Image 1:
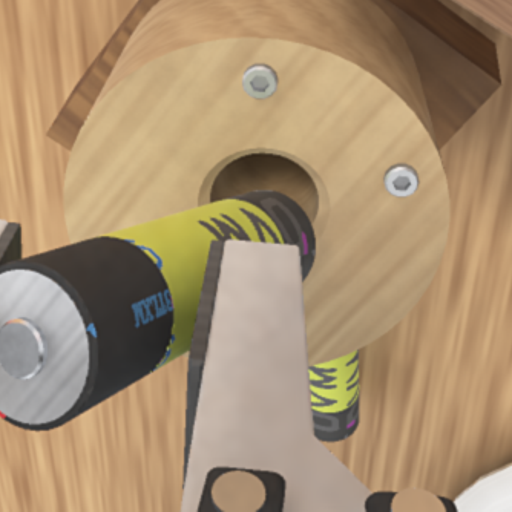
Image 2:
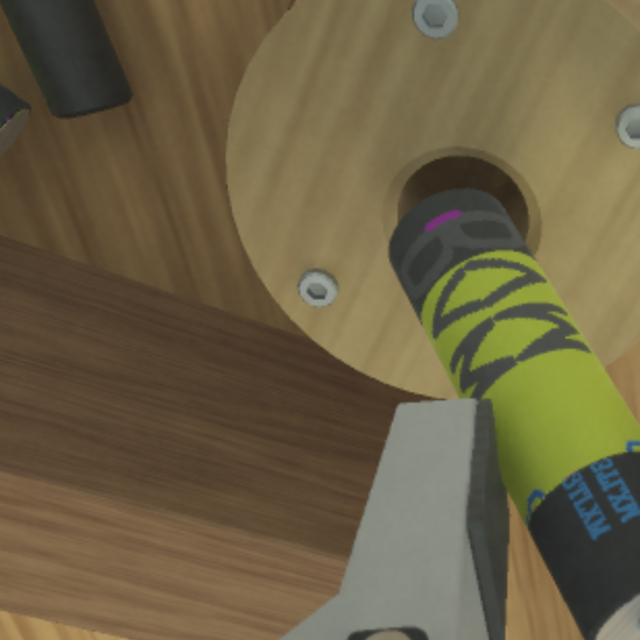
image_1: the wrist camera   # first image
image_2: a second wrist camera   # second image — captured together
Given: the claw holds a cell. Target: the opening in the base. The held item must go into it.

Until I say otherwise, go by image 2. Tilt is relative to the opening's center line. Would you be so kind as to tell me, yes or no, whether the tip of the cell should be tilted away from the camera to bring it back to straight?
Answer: Yes
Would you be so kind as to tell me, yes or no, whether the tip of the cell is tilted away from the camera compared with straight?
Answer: No
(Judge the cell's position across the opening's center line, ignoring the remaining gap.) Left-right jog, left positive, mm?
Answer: -1.7 mm
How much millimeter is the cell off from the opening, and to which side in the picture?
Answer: 1.7 mm to the left
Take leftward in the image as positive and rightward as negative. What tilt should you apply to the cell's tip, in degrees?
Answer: -28°
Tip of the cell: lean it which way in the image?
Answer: Right
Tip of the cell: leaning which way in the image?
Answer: Left
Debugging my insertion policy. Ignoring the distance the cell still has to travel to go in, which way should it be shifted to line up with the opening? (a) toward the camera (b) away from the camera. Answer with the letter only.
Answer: b
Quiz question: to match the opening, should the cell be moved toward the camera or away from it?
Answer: Away from it
